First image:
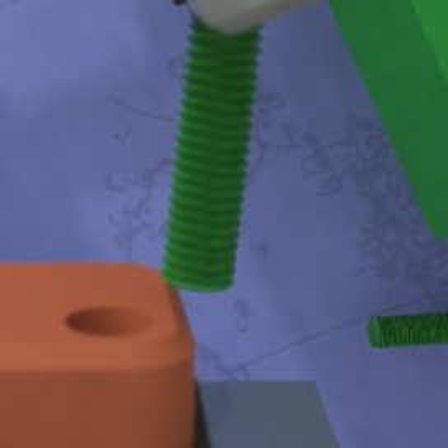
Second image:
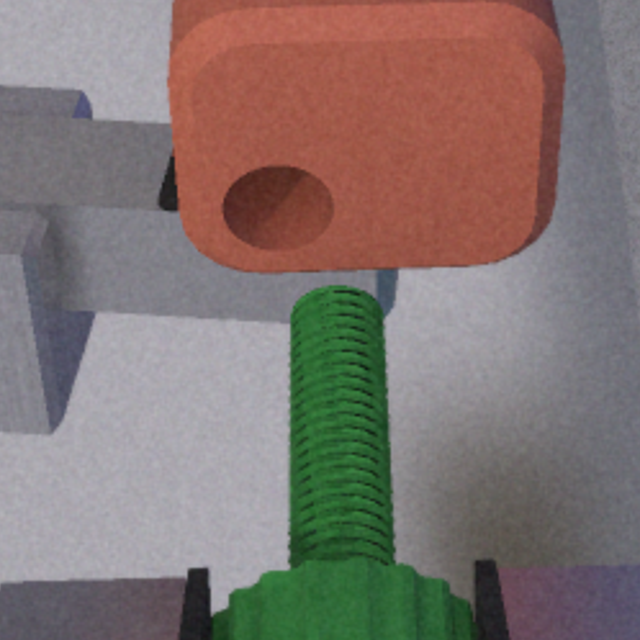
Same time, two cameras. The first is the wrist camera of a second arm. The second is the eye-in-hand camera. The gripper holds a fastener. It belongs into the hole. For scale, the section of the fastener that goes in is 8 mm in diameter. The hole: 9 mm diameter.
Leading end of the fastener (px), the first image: (196, 280)
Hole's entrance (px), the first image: (109, 321)
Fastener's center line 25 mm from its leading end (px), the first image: (224, 43)
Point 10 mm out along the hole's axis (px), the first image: (110, 225)
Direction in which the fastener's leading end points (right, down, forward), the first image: [-0.10, 0.98, 0.20]
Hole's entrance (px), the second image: (278, 209)
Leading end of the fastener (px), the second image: (336, 314)
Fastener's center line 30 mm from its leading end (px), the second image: (343, 625)
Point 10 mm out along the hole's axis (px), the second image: (279, 291)
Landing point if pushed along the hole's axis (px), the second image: (335, 292)
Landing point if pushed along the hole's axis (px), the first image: (196, 306)
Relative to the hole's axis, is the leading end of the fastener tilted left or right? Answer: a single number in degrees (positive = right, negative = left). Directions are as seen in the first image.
-5
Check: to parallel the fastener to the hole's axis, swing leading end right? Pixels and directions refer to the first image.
Yes
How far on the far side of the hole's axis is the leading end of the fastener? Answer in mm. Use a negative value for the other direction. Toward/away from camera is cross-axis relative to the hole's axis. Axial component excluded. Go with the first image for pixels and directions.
5
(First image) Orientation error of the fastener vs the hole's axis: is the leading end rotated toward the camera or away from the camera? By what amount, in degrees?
Away, 1°
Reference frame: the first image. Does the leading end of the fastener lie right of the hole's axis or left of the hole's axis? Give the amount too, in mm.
Right, 9 mm
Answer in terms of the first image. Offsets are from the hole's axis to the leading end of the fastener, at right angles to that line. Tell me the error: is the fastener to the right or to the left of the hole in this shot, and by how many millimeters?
To the right, 9 millimeters
